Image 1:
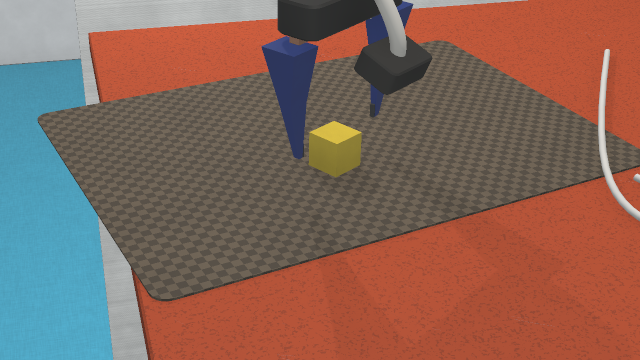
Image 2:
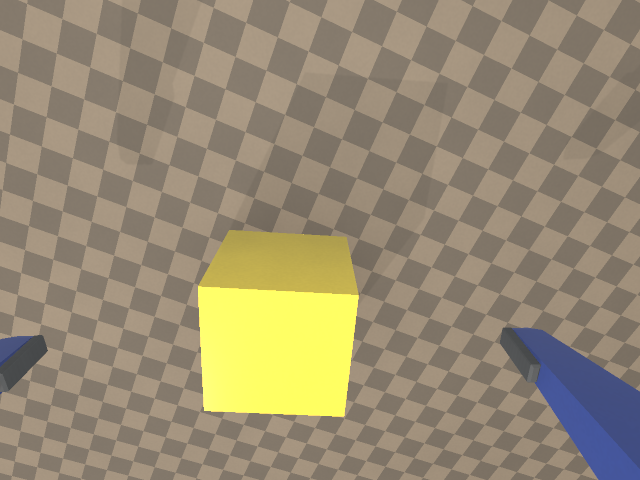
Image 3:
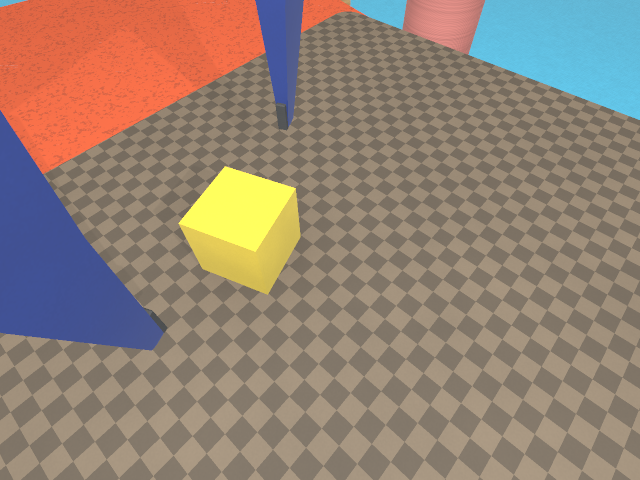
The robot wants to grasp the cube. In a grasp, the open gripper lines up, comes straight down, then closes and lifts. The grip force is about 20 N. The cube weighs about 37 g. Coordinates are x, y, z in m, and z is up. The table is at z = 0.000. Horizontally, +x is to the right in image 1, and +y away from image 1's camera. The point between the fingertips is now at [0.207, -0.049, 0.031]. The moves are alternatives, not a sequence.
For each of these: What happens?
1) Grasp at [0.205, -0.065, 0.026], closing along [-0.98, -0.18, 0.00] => It slips out as the fingers close.
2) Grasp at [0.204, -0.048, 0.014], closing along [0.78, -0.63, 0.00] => It's held firmly, and lifts cleanly.
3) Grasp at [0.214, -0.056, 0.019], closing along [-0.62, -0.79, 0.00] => It's held firmly, and lifts cleanly.
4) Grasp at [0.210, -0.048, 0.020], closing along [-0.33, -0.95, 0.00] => It's held firmly, and lifts cleanly.
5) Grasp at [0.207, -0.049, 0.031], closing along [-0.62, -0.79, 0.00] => It's held firmly, and lifts cleanly.
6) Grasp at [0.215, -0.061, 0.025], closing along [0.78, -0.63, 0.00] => It's held firmly, and lifts cleanly.
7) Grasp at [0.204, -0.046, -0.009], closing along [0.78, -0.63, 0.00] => A finger hits the table on the way in.
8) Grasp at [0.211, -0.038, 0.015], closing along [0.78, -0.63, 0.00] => It's held firmly, and lifts cleanly.
